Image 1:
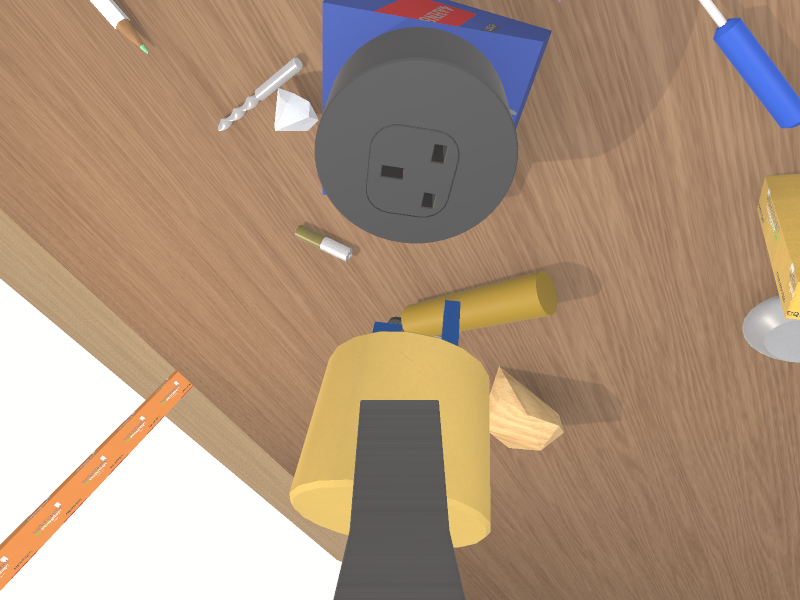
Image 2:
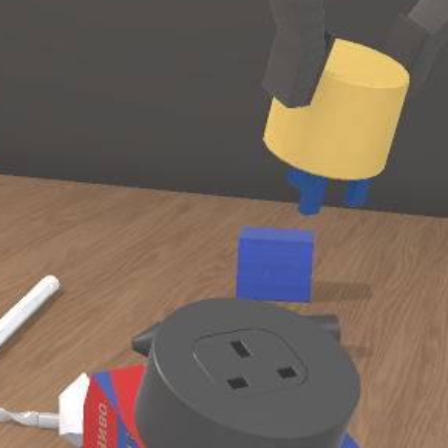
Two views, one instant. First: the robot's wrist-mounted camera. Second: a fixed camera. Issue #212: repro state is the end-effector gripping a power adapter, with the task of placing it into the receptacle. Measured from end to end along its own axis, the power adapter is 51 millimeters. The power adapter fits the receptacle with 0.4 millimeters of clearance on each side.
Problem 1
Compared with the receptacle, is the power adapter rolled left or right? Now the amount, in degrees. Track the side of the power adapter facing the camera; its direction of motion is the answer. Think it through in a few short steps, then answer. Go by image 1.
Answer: Across its tip, its midline runs from (375, 324) to (455, 333)
Matched to the receptacle, that would run from (375, 321) to (454, 336)
So it's rolled about 8° left
Final answer: left, 8°
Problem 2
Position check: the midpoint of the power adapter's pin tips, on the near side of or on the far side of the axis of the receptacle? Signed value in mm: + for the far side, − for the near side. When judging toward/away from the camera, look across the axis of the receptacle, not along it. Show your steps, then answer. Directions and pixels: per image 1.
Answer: Image 1: tip at (414, 328), receptacle at (410, 175)
Image 2: tip at (312, 195), receptacle at (250, 361)
Let g be the gap along the axis, d the offset away from image 1's camera, and s the offset to the right in image 1
s ≈ 3.0 mm
In image 1 it looks 42.1 mm out along the axis: 0.53 g + 0.85 d - 0.01 s = 42.1
In image 2 it looks 59.9 mm out along the axis: 0.8 g - 0.46 d - 0.38 s = 59.9
Solving: g = 77.1 mm, d = 1.5 mm
Final answer: +1.5
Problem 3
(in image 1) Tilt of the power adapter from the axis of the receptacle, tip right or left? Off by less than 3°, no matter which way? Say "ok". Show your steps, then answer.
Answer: Tip at (414, 328)
20 mm back along its center line: (406, 390)
If it were straight, that would be at (413, 391)
The difference has a component of 7.3 px left
At about 3.93 px/mm, that's 7.3 / 3.93 = 1.9 mm
Its rear end leans asin(1.9 / 20) = 5° that way, so its tip points right
Final answer: right
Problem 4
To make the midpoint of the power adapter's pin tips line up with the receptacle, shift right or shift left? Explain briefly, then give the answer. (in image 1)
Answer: Tip at (414, 328), receptacle at (410, 175)
Gap along the axis ≈ 77.2 mm
Pushed straight in, it lands at (418, 177)
Its miss has a component of 7.4 px right
Scale that way ≈ 2.45 px/mm
Offset = 7.4 / 2.45 = 3.0 mm
Final answer: left
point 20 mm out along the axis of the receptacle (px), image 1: (409, 204)
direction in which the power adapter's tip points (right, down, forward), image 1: [0.13, -0.74, 0.66]
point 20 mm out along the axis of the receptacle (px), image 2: (265, 319)
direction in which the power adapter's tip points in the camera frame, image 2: [-0.28, 0.88, 0.39]
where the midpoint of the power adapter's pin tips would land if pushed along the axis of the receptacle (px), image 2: (253, 366)
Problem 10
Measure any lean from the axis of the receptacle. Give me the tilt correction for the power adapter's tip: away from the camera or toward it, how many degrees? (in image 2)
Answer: Away from the camera, 4°
